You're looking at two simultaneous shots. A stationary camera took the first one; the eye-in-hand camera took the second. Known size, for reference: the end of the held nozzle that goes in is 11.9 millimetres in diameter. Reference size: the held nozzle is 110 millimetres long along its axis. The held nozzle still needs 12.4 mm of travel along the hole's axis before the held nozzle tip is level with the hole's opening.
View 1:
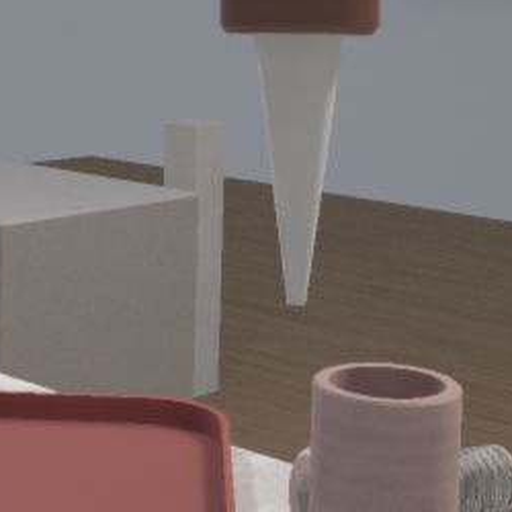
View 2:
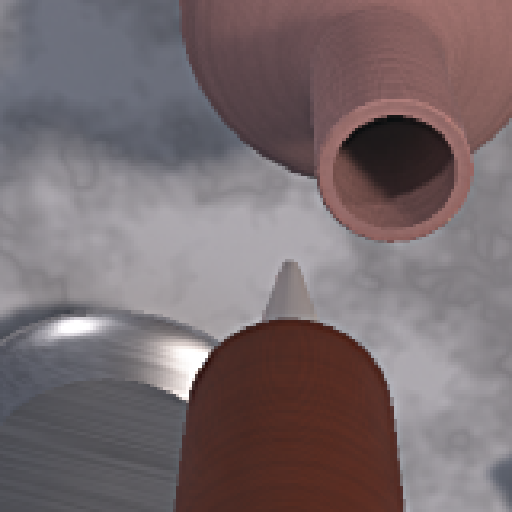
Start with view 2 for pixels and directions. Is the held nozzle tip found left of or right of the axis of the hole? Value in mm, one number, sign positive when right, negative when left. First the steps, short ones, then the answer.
Leading end at (290, 269), hole at (394, 172)
Gap along the axis ≈ 12.4 mm
Pushed straight in, it lands at (289, 225)
Its miss has a component of 110.1 px left
Scale that way ≈ 7.68 px/mm
Offset = 110.1 / 7.68 = 14.3 mm
Final answer: -14.3

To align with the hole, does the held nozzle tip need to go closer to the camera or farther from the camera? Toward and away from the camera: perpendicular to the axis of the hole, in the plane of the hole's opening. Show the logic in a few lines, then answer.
View 2: leading end at (290, 269), hole at (394, 172)
View 1: leading end at (296, 303), hole at (387, 382)
Let g be the gap along the axis, d the offset away from view 2's camera, and s the offset to the right in view 2
s ≈ -14.3 mm
In view 2 it looks 9.6 mm out along the axis: 0.42 g + 0.91 d + 0.07 s = 9.6
In view 1 it looks 9.4 mm out along the axis: 0.96 g - 0.26 d + 0.07 s = 9.4
Solving: g = 12.4 mm, d = 5.9 mm
Final answer: Closer

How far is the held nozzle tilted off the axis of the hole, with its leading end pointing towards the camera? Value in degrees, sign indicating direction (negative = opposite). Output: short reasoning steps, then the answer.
If it were straight, the held nozzle would be seen about 28° from end-on
It's seen about 23° from end-on
Its back end leans 28 - 23 = 5° closer to the camera, so its leading end points farther from the camera
Final answer: -5

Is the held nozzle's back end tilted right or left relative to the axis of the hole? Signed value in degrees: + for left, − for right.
0
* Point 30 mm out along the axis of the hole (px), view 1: (394, 166)
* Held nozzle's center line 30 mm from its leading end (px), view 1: (298, 77)
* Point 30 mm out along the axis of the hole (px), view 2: (413, 282)
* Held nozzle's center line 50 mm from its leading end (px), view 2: (289, 480)
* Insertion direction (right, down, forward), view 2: [0.00, -0.32, 0.95]
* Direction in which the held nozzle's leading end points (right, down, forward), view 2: [0.01, -0.25, 0.97]
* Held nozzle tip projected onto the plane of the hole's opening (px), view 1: (293, 395)

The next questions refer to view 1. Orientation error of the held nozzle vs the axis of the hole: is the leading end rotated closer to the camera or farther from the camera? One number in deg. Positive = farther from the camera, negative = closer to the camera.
-4

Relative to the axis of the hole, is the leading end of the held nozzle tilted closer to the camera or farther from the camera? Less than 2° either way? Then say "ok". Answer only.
Closer
